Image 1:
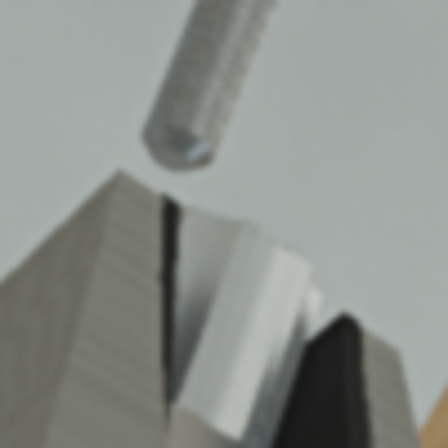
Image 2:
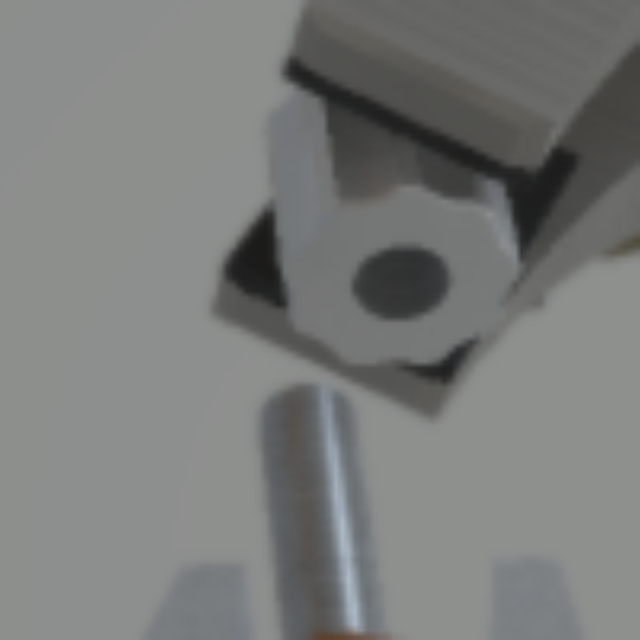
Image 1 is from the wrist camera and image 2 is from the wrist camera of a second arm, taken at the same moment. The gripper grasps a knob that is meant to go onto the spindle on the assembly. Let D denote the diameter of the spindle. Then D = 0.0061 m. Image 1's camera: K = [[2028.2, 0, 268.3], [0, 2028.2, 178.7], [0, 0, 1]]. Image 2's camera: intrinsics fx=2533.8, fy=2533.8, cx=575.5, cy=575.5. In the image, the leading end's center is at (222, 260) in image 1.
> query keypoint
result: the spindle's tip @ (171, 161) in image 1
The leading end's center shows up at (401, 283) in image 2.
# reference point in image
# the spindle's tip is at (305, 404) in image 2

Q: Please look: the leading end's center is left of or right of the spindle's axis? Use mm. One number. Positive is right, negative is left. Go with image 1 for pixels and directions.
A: 6
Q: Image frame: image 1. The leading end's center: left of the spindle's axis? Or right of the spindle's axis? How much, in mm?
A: Right, 6 mm
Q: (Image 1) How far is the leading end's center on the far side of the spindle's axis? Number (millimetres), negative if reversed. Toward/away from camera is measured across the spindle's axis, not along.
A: -4
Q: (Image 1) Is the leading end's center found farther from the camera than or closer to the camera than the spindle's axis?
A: Closer
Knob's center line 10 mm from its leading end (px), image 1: (178, 377)
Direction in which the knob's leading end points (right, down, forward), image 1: [0.30, -0.83, 0.47]
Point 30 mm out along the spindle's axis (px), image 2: (268, 111)
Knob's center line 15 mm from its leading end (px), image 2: (377, 139)
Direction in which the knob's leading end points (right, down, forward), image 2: [0.16, 0.74, -0.66]
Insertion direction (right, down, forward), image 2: [0.16, 0.74, -0.66]
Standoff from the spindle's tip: 8 mm
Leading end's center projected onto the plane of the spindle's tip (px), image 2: (416, 371)
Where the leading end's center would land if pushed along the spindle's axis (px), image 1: (256, 168)
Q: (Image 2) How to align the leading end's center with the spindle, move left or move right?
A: Left
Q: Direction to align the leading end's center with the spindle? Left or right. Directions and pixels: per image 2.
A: Left
